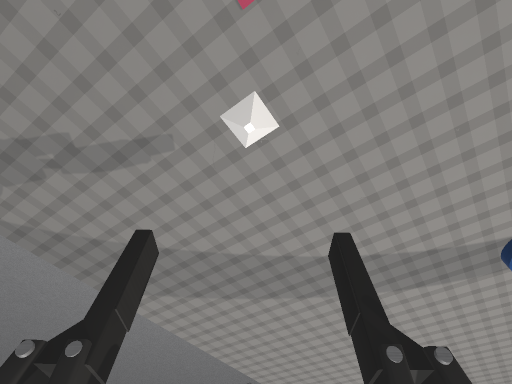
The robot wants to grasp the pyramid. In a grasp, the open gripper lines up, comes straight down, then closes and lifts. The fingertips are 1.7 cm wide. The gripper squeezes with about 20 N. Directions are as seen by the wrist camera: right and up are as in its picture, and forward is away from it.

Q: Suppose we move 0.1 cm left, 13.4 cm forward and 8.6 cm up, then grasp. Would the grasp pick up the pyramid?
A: No.

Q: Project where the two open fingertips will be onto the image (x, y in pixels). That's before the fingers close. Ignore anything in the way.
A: (205, 130) and (292, 131)

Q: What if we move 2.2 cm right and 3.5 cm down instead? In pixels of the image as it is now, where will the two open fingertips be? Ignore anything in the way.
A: (200, 312) and (375, 315)

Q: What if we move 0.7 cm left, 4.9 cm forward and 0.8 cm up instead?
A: (172, 216) and (300, 218)
